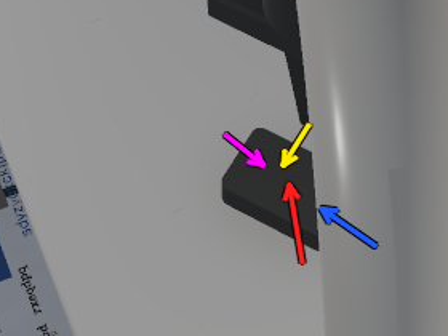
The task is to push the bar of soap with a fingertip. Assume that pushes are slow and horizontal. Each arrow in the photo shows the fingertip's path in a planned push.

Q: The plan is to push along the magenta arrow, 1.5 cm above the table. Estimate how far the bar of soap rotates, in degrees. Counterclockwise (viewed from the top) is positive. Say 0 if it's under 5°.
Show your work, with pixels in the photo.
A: The push goes from (225, 135) to (262, 164).
In the photo, it goes mostly right.
The center of mass is at (289, 189).
The push's line passes through the center of mass.
Pushing right, through the center of mass, slides it with almost no turn.
Answer: 0
